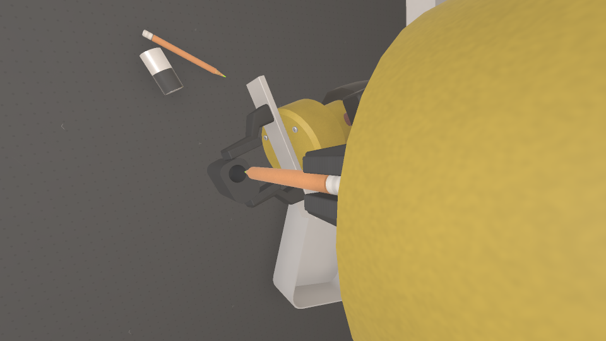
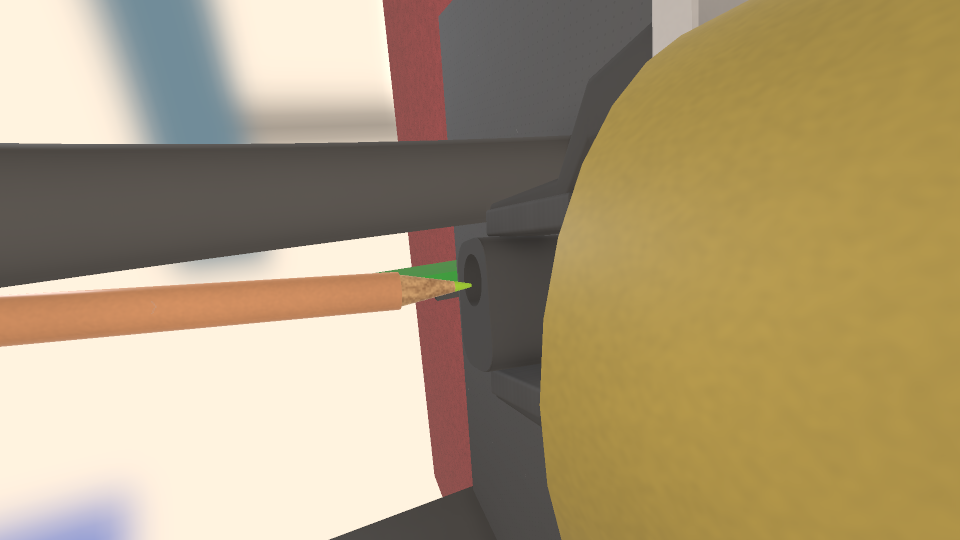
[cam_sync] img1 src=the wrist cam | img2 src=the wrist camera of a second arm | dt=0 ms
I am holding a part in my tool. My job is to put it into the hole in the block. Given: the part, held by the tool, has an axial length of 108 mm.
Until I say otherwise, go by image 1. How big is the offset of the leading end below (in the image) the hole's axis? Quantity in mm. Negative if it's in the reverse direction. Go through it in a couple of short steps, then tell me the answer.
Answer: Leading end at (245, 171), hole at (237, 173)
Gap along the axis ≈ 2.0 mm
Pushed straight in, it lands at (244, 171)
Its miss has a component of 2.9 px toward the top of the picture
Scale that way ≈ 1.42 px/mm
Offset = 2.9 / 1.42 = 2.0 mm
Final answer: -2.0

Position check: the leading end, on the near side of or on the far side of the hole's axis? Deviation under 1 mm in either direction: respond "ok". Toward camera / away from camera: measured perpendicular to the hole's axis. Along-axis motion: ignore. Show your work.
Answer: Image 1: leading end at (245, 171), hole at (237, 173)
Image 2: leading end at (470, 285), hole at (472, 280)
Let g be the gap along the axis, d the offset away from image 1's camera, and s the offset downward in image 1
s ≈ -2.0 mm
In image 1 it looks 4.7 mm out along the axis: 0.3 g + 0.95 d + 0.02 s = 4.7
In image 2 it looks 0.4 mm out along the axis: 0.94 g - 0.26 d + 0.21 s = 0.4
Solving: g = 2.1 mm, d = 4.3 mm
Final answer: far side

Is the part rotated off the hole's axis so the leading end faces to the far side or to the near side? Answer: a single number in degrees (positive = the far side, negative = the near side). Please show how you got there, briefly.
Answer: If it were straight, the part would be seen about 19° from end-on
It's seen about 19° from end-on
Its back end leans 19 - 19 = 0°
Final answer: 0
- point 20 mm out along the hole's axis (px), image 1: (247, 175)
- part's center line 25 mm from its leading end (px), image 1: (258, 173)
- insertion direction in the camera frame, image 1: [-0.53, -0.04, 0.85]
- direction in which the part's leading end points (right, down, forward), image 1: [-0.53, -0.04, 0.85]
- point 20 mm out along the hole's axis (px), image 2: (386, 286)
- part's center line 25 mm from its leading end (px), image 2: (354, 294)
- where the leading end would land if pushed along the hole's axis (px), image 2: (479, 284)
